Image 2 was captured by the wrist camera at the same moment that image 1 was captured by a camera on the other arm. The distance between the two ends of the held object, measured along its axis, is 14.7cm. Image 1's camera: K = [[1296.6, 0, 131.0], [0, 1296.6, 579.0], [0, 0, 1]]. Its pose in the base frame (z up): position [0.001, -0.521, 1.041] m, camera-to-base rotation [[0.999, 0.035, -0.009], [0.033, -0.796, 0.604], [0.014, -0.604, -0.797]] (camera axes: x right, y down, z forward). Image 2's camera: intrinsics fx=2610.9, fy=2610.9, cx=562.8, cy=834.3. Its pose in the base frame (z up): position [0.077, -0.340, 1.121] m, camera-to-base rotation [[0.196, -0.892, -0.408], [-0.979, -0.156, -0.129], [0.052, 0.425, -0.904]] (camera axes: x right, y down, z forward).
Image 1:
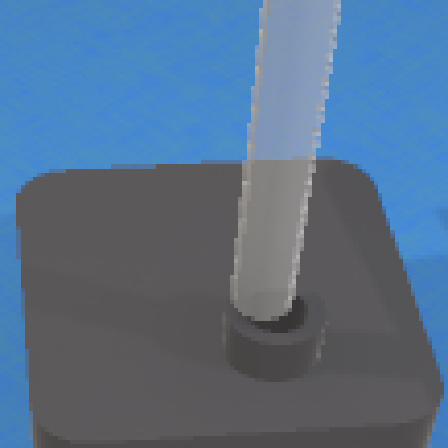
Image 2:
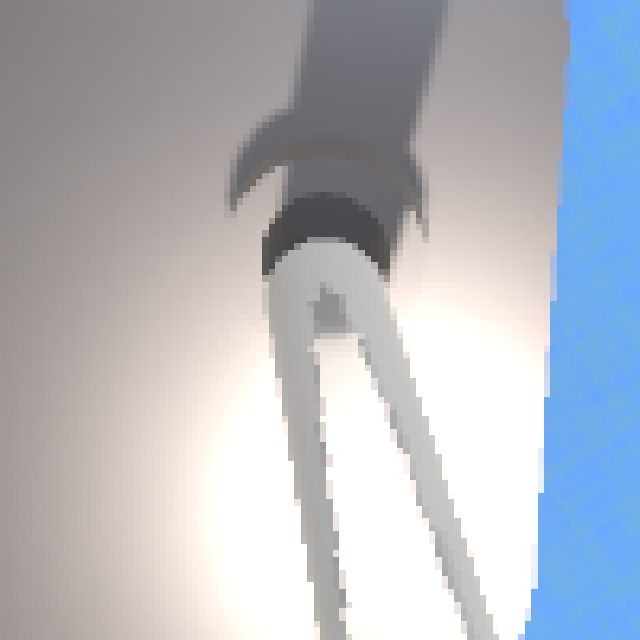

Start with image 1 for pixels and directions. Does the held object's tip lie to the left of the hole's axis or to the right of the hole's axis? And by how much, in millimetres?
2.8 mm left
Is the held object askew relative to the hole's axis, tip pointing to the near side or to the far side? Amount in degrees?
5° to the far side
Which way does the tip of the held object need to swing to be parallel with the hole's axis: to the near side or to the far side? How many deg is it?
5° to the near side
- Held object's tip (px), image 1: (261, 297)
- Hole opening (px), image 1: (276, 310)
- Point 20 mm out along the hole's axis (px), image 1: (288, 218)
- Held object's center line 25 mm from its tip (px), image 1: (276, 186)
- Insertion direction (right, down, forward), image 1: [-0.01, 0.60, 0.80]
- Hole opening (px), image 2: (325, 258)
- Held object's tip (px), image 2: (326, 299)
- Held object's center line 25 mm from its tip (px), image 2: (344, 378)
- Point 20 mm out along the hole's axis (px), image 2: (318, 312)
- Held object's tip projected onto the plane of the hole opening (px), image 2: (327, 290)
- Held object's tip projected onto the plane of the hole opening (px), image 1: (260, 312)
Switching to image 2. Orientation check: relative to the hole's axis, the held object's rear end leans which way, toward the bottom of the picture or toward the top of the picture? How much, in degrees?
1° down
